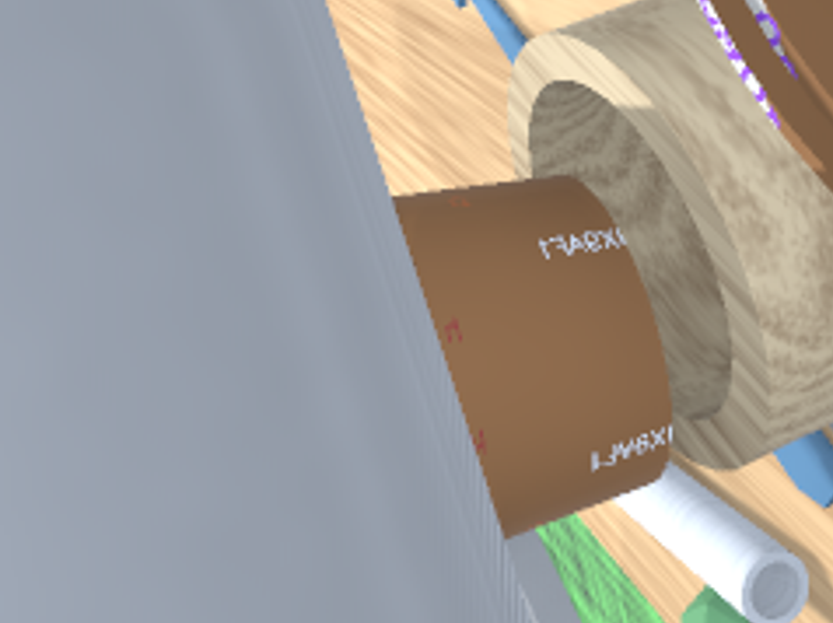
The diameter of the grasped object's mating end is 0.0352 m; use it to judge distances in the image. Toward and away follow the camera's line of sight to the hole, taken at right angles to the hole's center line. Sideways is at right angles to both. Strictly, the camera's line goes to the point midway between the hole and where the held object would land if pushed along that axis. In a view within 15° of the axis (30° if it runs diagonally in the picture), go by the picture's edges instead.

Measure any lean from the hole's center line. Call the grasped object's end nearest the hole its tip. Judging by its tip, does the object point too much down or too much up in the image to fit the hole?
down
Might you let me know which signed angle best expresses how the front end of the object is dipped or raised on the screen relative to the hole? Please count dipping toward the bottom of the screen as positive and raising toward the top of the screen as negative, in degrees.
+9°
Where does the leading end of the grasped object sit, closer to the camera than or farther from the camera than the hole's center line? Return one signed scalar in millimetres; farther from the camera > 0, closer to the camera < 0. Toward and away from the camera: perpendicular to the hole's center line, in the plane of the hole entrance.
6.5
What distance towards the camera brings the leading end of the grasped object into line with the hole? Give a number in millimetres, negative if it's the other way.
6.5
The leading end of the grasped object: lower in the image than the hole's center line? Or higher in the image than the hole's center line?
Lower
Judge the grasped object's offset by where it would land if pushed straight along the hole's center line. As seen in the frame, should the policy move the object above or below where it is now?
Above
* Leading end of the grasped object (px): (597, 324)
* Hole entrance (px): (618, 246)
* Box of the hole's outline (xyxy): [529, 79, 732, 420]
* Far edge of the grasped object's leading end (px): (554, 339)
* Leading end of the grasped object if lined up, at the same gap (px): (589, 258)
